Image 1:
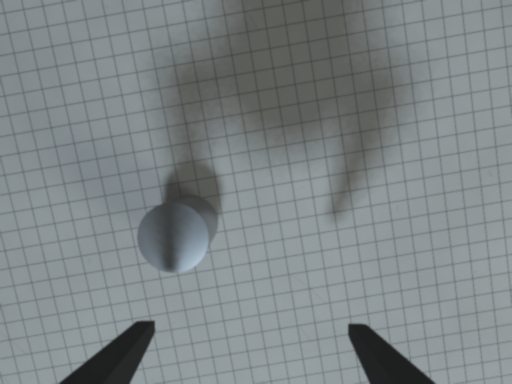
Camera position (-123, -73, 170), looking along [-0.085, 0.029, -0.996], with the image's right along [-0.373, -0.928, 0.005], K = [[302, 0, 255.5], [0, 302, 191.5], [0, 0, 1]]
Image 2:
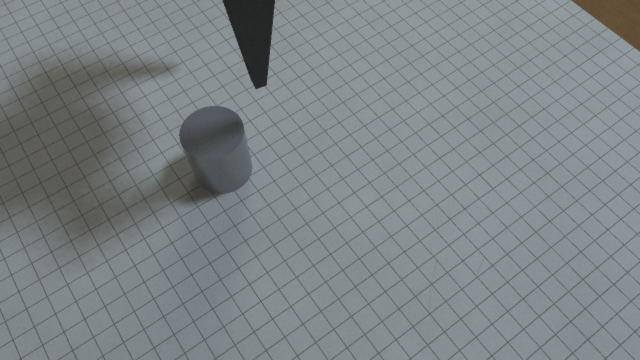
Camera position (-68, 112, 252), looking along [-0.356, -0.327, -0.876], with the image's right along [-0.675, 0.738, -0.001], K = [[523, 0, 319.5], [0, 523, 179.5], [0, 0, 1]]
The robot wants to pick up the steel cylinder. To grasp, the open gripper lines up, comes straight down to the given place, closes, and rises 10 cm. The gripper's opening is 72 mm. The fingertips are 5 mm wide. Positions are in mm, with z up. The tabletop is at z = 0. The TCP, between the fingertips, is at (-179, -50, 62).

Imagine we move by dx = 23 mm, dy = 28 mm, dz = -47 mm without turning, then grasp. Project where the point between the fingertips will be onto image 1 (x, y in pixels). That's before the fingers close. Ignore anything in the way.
(186, 260)

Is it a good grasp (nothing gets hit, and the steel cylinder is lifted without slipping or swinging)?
No.

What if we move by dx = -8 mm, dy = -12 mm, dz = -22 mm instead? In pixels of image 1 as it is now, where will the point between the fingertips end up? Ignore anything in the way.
(282, 307)

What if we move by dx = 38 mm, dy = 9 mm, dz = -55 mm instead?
(210, 217)

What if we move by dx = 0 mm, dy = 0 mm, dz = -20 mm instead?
(253, 302)

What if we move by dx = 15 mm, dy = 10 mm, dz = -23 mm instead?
(219, 278)

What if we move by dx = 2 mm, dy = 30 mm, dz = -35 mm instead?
(195, 307)

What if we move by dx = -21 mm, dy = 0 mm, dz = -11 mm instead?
(270, 357)

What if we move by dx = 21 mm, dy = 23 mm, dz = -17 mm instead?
(183, 281)
